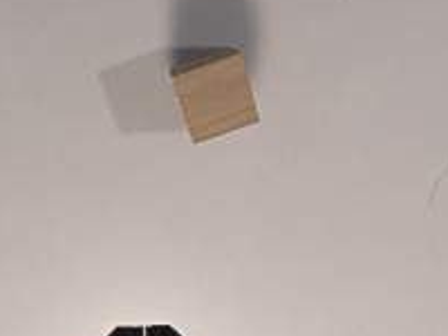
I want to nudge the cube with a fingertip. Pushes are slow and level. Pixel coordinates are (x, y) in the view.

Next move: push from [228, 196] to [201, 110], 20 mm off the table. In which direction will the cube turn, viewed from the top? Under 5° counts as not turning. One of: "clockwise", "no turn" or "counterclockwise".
clockwise
